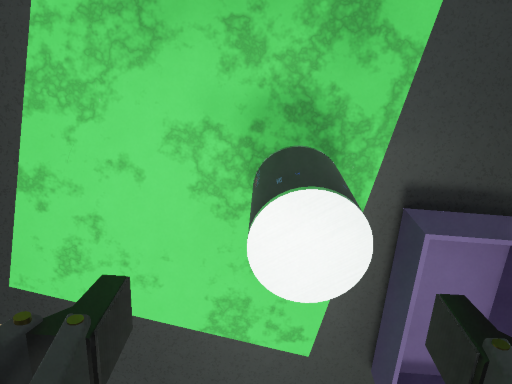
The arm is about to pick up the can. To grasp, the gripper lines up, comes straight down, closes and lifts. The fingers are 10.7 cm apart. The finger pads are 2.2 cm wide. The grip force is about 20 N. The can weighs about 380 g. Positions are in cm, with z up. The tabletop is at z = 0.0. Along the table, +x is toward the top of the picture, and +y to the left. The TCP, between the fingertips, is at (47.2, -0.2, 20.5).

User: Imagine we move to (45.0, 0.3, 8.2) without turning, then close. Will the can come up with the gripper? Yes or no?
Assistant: No

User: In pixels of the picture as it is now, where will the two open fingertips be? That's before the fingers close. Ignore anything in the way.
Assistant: (184, 223) and (348, 232)

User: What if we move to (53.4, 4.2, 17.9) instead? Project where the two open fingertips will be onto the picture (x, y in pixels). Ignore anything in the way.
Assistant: (17, 117) and (305, 133)

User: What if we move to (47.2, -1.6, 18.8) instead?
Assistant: (179, 279) and (450, 294)
